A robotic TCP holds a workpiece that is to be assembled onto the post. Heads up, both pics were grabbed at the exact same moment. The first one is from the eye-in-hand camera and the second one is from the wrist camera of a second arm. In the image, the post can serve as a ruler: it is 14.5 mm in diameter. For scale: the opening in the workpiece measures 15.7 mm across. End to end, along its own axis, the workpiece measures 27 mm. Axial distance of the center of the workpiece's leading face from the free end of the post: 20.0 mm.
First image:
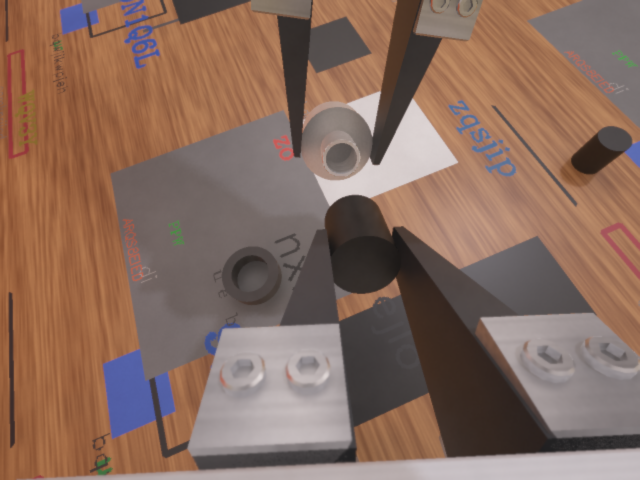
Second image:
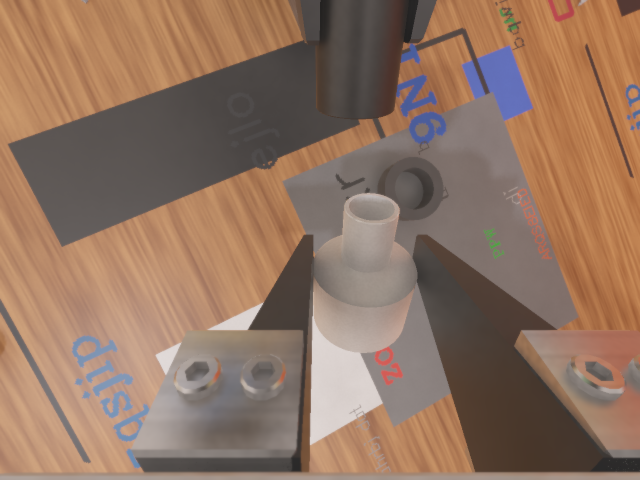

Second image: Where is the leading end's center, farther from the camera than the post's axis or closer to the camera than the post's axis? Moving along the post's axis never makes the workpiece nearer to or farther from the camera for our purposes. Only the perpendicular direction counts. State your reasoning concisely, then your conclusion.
The second image: leading end at (354, 108), post at (371, 207)
The first image: leading end at (353, 220), post at (341, 158)
Let g be the gap along the axis, d the offset away from the second image's camera, and s the offset to the right in the second image
s ≈ -6.7 mm
In the second image it looks 24.8 mm out along the axis: 0.83 g + 0.55 d + 0.03 s = 24.8
In the first image it looks 21.1 mm out along the axis: 0.28 g + 0.78 d - 0.57 s = 21.1
Solving: g = 20.3 mm, d = 14.9 mm
=> Farther
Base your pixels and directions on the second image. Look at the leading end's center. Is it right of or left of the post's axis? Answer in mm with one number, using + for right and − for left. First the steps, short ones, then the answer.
Leading end at (354, 108), post at (371, 207)
Gap along the axis ≈ 20.0 mm
Pushed straight on, it lands at (350, 177)
Its miss has a component of 24.2 px left
Scale that way ≈ 3.58 px/mm
Offset = 24.2 / 3.58 = 6.8 mm
=> -6.8
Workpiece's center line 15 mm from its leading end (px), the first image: (359, 244)
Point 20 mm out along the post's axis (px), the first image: (347, 175)
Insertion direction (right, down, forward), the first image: [-0.04, -0.49, 0.87]
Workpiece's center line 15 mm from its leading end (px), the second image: (359, 39)
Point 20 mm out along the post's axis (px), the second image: (381, 131)
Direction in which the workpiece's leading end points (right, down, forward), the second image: [0.00, 0.80, 0.60]
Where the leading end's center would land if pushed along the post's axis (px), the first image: (346, 199)
